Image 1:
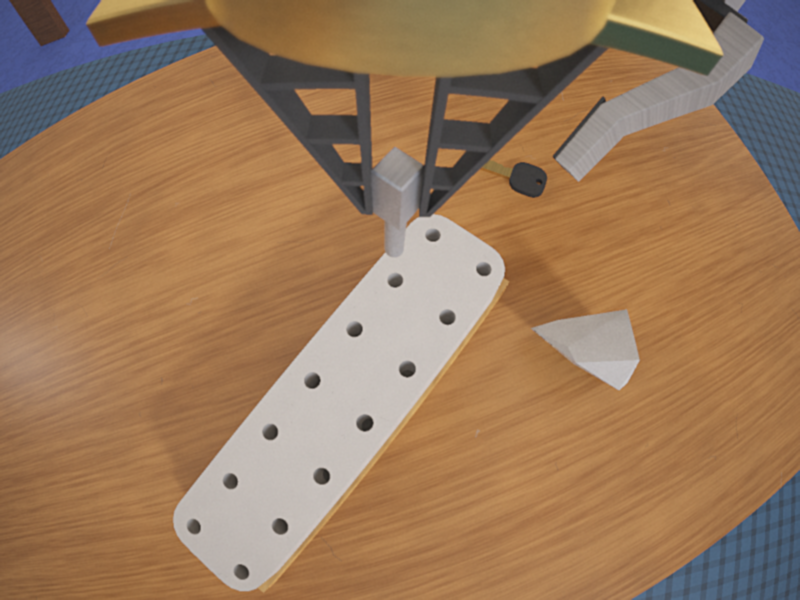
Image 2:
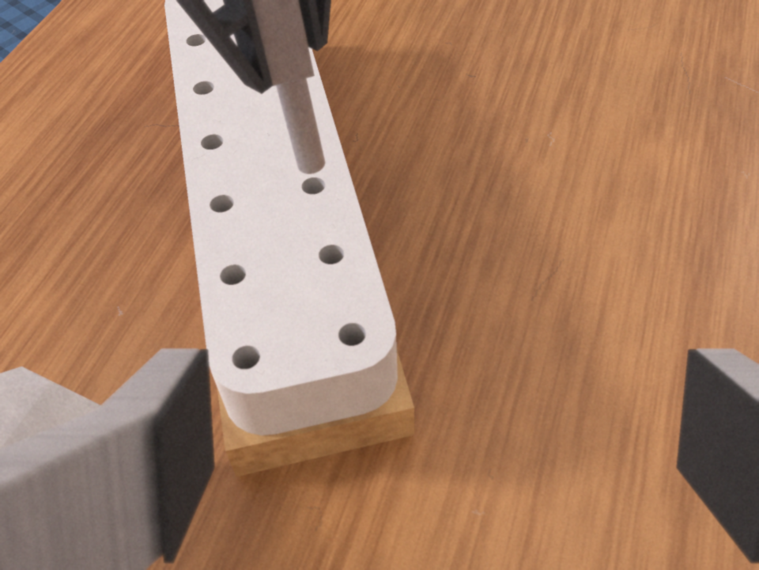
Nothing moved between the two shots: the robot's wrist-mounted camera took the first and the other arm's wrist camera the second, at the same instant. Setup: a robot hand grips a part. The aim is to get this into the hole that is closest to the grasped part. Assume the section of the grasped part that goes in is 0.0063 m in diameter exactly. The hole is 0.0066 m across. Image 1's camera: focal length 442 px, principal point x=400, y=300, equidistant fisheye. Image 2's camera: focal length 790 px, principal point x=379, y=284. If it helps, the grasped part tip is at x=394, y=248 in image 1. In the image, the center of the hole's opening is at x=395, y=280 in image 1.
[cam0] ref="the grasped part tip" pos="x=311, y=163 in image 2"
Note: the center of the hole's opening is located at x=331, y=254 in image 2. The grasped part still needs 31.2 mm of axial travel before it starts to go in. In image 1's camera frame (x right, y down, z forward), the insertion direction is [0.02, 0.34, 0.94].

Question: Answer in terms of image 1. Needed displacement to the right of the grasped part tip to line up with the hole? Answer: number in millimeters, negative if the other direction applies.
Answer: -1

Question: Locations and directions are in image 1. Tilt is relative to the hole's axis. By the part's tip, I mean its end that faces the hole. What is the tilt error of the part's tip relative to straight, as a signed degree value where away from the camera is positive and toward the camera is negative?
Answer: +3°

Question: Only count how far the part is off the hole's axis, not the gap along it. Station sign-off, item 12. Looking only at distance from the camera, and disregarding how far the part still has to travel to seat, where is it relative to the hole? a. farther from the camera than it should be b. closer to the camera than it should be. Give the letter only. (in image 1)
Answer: b

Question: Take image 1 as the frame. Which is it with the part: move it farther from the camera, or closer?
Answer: Move it farther from the camera, 2 mm.
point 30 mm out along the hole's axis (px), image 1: x=392, y=245
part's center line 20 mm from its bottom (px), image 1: x=395, y=220
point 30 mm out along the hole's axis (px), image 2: x=319, y=169
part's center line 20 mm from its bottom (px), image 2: x=294, y=93
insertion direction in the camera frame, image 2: [0.04, 0.61, 0.79]
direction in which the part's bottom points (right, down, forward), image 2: [0.11, 0.59, 0.80]
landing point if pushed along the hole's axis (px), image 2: x=324, y=252
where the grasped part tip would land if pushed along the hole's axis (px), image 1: x=397, y=284

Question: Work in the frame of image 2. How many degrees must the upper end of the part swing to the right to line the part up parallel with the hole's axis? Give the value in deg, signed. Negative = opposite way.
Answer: 4

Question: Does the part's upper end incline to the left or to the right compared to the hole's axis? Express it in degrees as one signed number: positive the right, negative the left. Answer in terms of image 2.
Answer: -4
